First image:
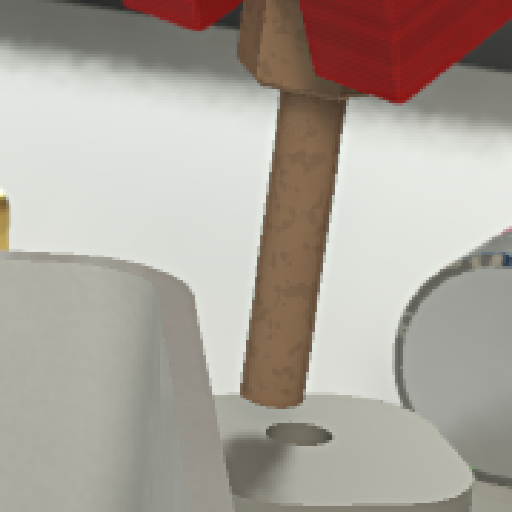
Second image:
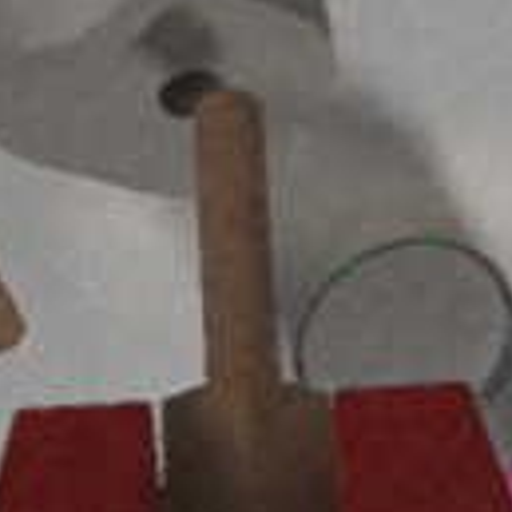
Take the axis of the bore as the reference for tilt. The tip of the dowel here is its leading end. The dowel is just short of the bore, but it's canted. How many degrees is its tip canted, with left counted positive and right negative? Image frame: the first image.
+3°
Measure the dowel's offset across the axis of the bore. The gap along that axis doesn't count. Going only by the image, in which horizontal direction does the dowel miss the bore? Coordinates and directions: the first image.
Leftward
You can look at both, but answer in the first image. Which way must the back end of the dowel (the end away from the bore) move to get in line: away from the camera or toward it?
Away from the camera
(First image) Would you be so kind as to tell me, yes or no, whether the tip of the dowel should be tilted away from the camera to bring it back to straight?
No
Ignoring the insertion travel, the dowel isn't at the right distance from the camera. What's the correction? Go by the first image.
Bring it closer to the camera.
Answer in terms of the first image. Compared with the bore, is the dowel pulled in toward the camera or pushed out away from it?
Pushed out
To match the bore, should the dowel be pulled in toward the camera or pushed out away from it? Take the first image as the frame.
Pulled in
